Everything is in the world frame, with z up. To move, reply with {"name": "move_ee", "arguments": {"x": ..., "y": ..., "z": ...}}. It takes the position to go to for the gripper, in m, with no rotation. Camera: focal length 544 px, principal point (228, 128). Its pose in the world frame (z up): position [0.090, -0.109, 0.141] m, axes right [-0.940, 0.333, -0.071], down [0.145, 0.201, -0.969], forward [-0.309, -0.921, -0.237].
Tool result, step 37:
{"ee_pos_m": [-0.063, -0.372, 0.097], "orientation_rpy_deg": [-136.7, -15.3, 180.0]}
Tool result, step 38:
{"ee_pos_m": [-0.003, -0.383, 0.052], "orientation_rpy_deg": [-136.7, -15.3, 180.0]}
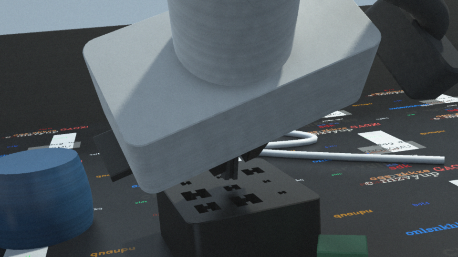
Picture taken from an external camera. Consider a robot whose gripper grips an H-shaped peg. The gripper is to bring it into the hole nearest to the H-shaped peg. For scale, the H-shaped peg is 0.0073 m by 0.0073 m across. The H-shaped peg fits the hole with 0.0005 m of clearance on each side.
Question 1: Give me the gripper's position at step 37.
[-0.063, -0.372, 0.097]

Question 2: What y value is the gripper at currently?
-0.383 m
